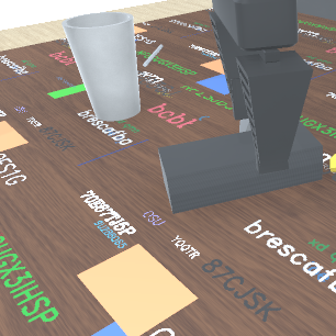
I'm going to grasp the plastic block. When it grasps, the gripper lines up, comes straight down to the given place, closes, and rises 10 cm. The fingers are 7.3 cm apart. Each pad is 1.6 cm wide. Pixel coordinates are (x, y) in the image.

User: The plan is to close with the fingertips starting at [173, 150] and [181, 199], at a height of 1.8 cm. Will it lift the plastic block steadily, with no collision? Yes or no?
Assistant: Yes
